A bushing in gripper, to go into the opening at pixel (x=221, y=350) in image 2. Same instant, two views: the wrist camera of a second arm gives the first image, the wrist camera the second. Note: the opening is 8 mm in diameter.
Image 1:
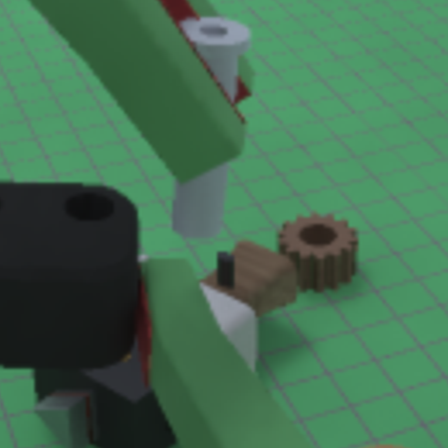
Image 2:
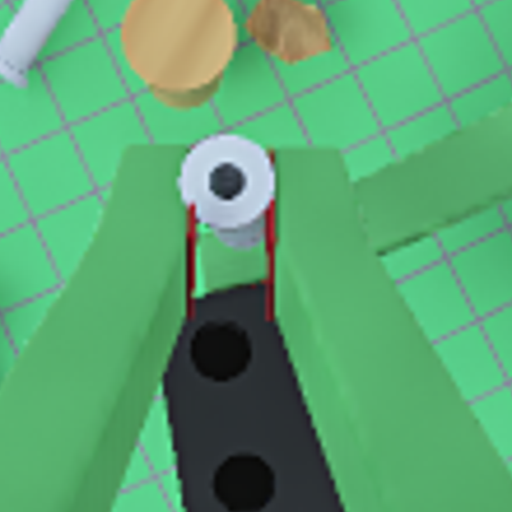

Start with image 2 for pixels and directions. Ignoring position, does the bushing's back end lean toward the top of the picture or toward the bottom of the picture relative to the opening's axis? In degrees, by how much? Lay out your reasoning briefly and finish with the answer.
Leading end at (241, 219)
30 mm back along its center line: (228, 184)
If it were straight, that would be at (243, 185)
The difference has a component of 1.3 px toward the top of the picture
At about 8.75 px/mm, that's 1.3 / 8.75 = 0.1 mm
Its back end leans asin(0.1 / 30) = 0° that way
Final answer: 0 deg
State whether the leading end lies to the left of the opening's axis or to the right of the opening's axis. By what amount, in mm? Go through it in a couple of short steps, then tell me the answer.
Leading end at (241, 219), opening at (221, 350)
Gap along the axis ≈ 0.4 mm
Pushed straight in, it lands at (241, 219)
Its miss has a component of 20.4 px right
Scale that way ≈ 7.76 px/mm
Offset = 20.4 / 7.76 = 2.6 mm
Final answer: Right, 2.6 mm
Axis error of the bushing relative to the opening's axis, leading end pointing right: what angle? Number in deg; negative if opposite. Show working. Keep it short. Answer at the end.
Leading end at (241, 219)
30 mm back along its center line: (228, 184)
If it were straight, that would be at (243, 185)
The difference has a component of 15.3 px left
At about 8.91 px/mm, that's 15.3 / 8.91 = 1.7 mm
Its back end leans asin(1.7 / 30) = 3° that way, so its leading end points right
Final answer: 3
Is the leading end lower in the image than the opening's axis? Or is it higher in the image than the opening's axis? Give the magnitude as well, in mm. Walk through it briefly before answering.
Leading end at (241, 219), opening at (221, 350)
Gap along the axis ≈ 0.4 mm
Pushed straight in, it lands at (241, 219)
Its miss has a component of 130.5 px toward the top of the picture
Scale that way ≈ 7.64 px/mm
Offset = 130.5 / 7.64 = 17.1 mm
Final answer: Higher, 17.1 mm
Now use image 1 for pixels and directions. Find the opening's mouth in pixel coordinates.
(89, 206)
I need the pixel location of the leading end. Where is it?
(196, 226)
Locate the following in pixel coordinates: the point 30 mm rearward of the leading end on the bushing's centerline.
(212, 44)
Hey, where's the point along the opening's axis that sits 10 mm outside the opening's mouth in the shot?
(90, 152)
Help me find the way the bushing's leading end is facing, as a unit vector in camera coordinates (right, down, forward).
[-0.02, 0.93, 0.37]
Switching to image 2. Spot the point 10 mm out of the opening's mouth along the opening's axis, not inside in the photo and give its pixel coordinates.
(220, 346)
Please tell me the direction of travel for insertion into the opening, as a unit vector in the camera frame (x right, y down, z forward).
[0.00, 0.35, 0.94]
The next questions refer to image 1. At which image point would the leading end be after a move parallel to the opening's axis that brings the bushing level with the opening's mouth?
(196, 228)
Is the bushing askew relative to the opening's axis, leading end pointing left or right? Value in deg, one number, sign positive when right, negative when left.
-1
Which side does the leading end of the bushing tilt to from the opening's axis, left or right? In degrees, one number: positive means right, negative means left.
-1
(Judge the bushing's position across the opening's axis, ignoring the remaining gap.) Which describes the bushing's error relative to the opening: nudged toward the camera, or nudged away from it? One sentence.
It's nudged toward the camera.
